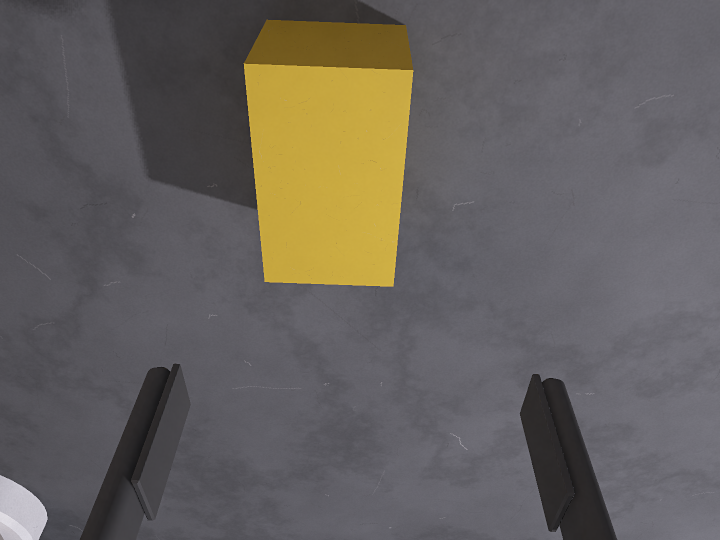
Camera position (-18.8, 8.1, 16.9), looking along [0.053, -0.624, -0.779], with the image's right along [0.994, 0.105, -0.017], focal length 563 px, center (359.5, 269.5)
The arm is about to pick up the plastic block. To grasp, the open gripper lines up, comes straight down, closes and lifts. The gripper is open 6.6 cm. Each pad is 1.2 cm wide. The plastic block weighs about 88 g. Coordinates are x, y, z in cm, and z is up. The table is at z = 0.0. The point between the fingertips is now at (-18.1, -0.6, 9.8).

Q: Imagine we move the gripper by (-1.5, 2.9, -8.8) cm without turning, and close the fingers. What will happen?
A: It's held firmly, and lifts cleanly.

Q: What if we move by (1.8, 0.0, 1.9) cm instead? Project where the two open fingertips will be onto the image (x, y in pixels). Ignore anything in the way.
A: (267, 480) and (655, 491)

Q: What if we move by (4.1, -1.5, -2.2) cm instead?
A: (382, 366) and (650, 374)

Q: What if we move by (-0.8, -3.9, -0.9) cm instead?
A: (178, 453) and (442, 461)

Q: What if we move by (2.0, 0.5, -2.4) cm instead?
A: (301, 293) and (594, 301)
